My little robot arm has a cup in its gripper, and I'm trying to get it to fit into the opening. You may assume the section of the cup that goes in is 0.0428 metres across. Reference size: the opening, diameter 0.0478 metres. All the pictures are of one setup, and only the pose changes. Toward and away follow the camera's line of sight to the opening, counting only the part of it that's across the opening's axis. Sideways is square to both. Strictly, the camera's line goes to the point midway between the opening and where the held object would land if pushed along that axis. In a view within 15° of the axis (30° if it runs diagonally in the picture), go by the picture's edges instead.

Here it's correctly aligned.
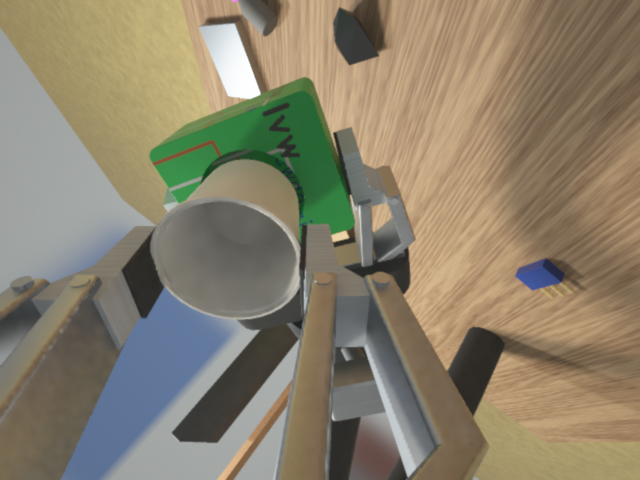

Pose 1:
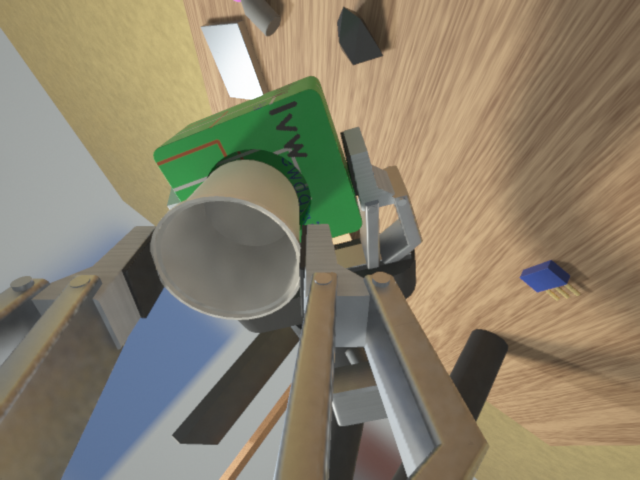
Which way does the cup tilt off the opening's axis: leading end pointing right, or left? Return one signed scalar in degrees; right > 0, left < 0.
+0.2
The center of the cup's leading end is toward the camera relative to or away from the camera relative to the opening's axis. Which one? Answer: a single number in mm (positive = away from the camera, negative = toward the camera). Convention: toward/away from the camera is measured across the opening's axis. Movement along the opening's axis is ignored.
+2.5
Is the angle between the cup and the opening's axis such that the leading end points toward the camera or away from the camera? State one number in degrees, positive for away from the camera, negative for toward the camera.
+0.3
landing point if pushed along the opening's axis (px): (251, 204)

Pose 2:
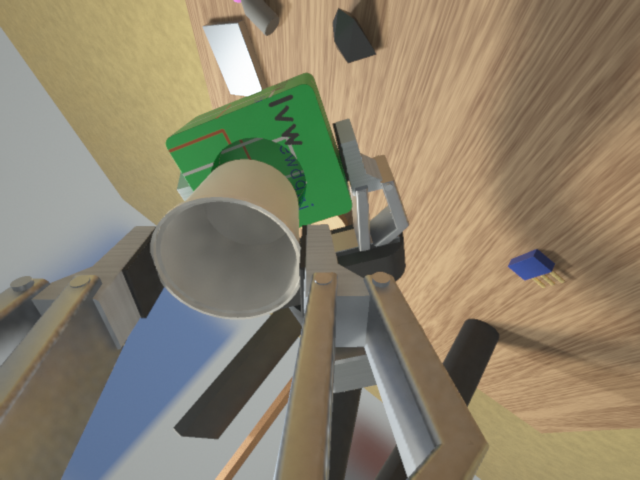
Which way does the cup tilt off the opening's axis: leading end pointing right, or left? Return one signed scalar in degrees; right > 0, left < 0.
-0.1
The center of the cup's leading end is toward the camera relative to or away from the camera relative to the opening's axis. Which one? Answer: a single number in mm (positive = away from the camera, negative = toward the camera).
+0.4
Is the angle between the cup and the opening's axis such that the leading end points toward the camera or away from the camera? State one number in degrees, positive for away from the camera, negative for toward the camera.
0.0
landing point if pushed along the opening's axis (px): (257, 185)

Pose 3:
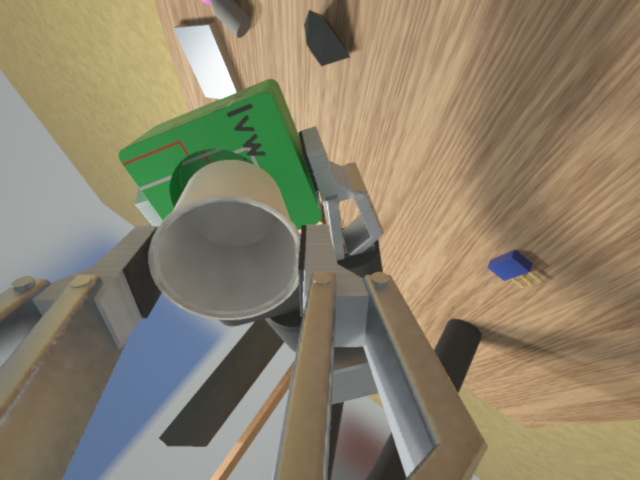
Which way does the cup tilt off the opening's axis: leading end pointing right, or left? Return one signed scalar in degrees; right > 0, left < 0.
-6.7
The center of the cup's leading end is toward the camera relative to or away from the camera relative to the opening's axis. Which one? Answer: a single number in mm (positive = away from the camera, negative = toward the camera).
-5.2
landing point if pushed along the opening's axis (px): (238, 194)

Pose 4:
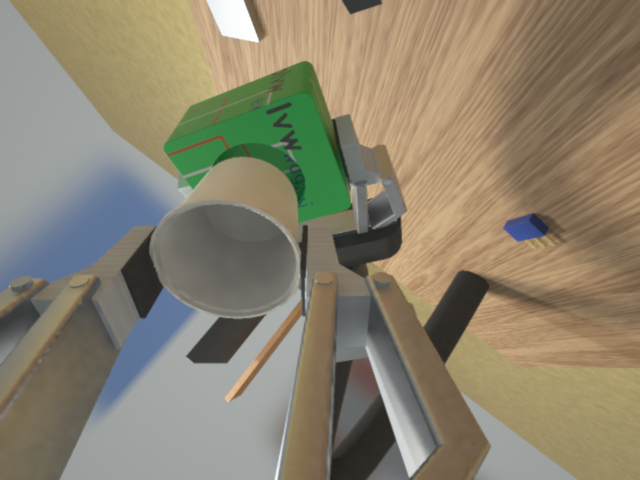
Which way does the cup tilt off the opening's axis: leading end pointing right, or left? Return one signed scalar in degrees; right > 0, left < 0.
+2.4
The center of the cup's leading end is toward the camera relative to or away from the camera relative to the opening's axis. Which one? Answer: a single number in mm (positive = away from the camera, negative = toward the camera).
-6.5
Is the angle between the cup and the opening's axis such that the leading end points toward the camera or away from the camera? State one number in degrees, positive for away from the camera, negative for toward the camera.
+8.6
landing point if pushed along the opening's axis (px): (255, 174)

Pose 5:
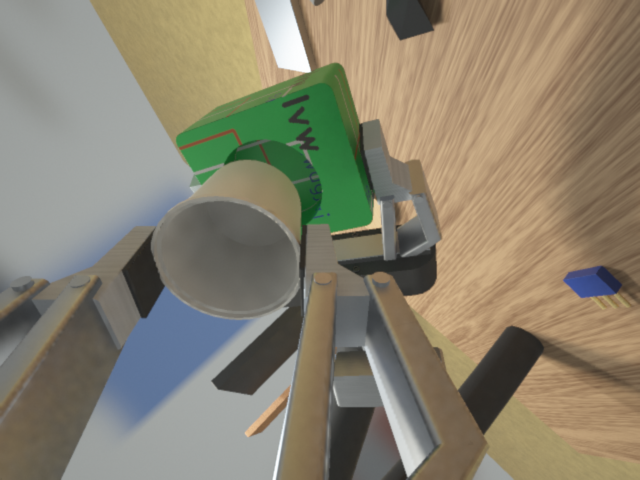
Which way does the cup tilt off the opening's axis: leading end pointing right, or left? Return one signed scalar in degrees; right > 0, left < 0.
-4.2
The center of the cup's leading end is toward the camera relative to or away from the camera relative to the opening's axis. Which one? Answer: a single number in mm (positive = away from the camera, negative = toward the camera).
+5.7
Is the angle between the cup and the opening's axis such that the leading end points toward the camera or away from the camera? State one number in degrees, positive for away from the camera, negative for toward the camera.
+8.8
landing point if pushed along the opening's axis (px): (260, 194)

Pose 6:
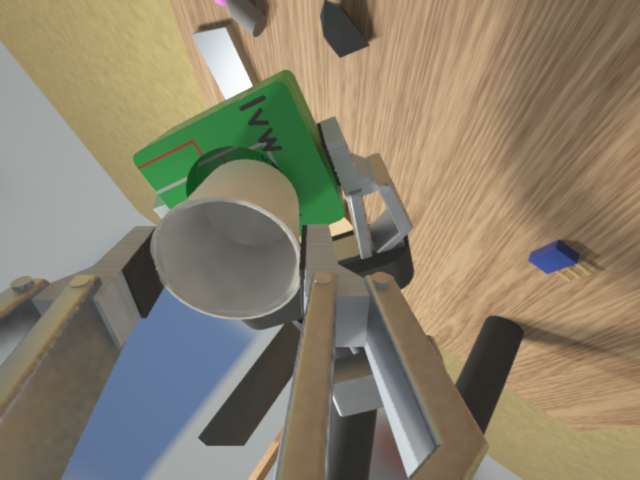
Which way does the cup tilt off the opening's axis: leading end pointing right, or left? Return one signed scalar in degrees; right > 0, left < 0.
0.0
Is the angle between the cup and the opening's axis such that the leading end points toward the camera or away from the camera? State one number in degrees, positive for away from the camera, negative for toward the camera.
0.0
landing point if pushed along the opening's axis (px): (252, 201)

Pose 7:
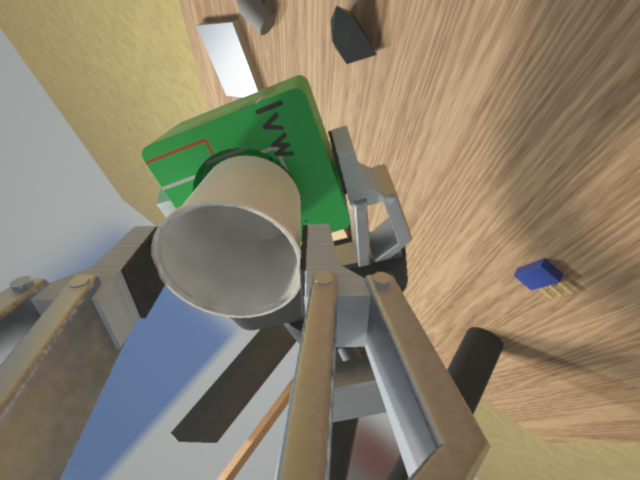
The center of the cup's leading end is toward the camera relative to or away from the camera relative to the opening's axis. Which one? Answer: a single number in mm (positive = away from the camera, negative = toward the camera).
-2.3
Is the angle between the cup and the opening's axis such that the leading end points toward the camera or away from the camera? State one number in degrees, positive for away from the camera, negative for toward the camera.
-3.7
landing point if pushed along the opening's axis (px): (253, 197)
